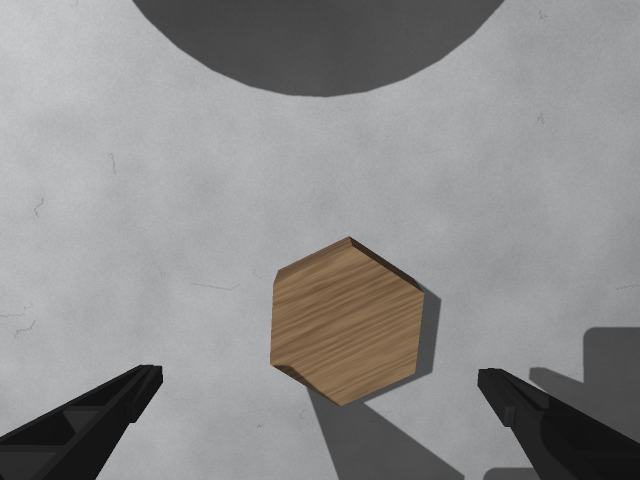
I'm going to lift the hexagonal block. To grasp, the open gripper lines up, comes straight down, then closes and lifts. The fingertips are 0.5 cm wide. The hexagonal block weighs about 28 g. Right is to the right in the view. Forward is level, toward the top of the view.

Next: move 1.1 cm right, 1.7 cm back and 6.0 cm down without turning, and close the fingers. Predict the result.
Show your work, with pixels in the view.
Open fingertips: (249, 335) and (449, 337)
Their height above the table: 0.9 cm
Way in: clear.
The fingers overlap it by 0.9 cm from their tips.
Width at the pads: 5.4 cm
Once gripped, the pads press on it head-on.
Weight: about 28 g
Center of mass: (344, 320), 0.7 cm horizontally from the middle of where it's gripped
The pads can hold that.
Answer: It's held firmly, and lifts cleanly.
